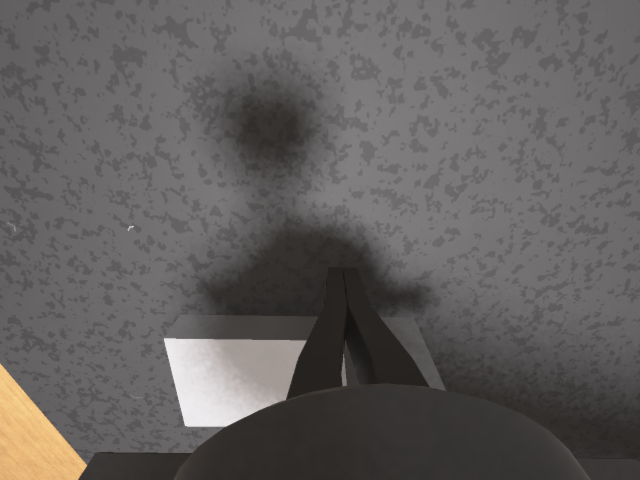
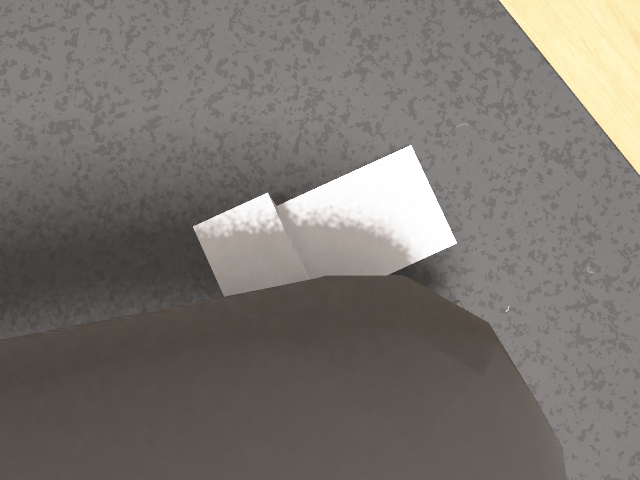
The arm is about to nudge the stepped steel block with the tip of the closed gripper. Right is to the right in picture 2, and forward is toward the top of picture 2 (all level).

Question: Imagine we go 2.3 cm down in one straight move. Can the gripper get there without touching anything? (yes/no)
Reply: no
